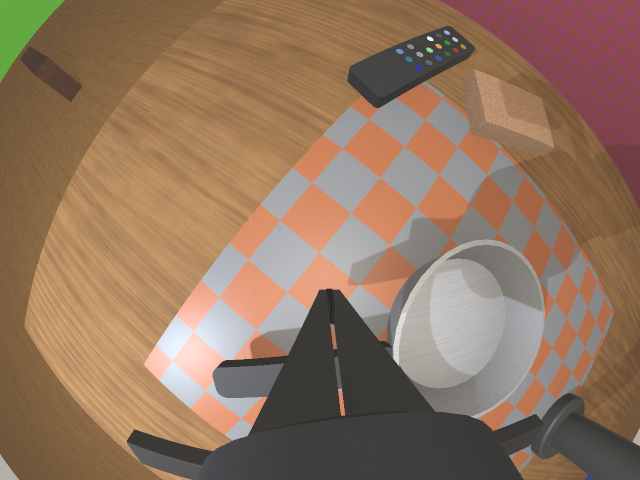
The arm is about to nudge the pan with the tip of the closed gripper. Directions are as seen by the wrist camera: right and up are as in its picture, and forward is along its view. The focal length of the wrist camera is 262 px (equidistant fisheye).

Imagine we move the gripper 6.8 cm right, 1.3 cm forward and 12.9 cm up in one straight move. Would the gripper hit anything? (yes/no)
no

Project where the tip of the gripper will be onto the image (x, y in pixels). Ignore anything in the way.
(418, 115)

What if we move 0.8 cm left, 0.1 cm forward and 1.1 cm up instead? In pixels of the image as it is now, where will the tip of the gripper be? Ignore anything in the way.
(316, 279)

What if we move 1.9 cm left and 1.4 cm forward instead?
(300, 293)
